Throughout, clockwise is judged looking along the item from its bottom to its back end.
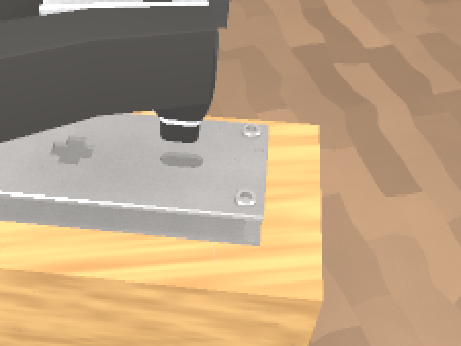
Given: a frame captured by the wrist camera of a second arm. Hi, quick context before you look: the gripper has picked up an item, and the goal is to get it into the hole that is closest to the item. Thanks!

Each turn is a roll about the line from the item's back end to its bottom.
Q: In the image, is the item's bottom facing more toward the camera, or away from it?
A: Away
